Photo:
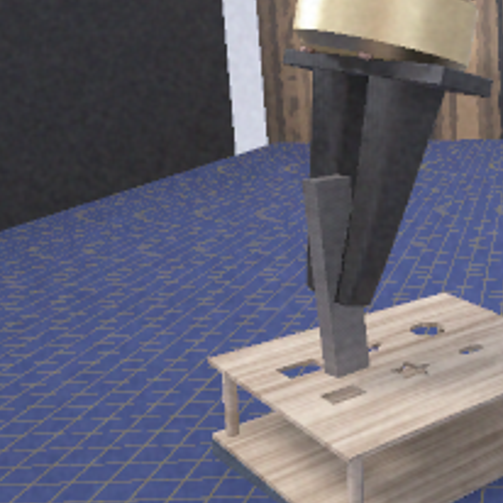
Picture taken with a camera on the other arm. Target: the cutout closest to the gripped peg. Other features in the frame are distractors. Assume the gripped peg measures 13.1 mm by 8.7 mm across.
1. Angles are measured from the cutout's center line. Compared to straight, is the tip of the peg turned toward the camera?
Yes
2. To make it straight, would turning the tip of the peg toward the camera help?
No
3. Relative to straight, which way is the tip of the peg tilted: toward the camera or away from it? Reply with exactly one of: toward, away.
toward
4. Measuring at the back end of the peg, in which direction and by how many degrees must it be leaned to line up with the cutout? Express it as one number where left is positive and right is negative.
-5°
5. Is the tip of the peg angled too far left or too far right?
Too far right
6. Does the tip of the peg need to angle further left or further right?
Further left
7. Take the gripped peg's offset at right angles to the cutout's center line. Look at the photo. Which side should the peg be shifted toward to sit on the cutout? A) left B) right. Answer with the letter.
A
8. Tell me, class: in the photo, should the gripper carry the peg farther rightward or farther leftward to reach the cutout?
It should carry it farther leftward.
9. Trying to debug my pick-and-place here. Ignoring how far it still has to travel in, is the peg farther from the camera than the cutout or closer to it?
Farther
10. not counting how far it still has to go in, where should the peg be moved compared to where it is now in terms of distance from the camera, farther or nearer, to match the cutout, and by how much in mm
nearer, 3 mm
